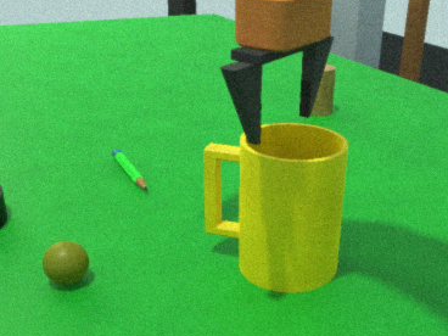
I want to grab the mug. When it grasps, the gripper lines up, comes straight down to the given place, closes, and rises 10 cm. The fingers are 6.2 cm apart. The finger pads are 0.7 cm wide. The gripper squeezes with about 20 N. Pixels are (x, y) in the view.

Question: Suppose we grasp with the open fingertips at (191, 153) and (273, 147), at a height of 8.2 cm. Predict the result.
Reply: A finger hits the mug on the way in.
